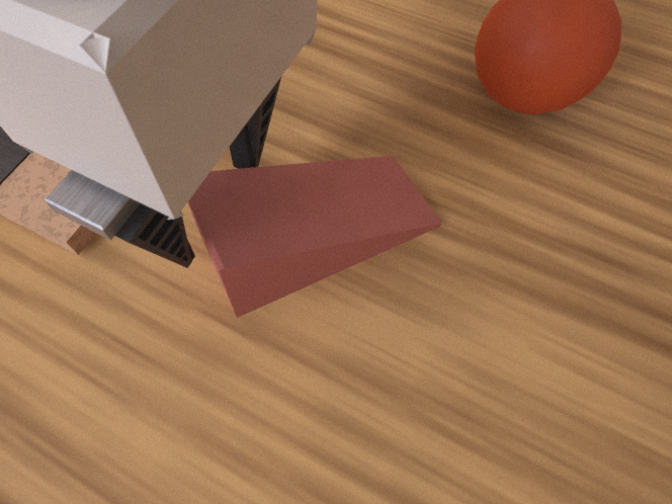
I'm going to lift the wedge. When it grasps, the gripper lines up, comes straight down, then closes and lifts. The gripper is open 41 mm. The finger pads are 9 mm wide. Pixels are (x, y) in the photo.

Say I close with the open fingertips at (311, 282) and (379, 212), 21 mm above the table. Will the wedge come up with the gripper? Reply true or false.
false
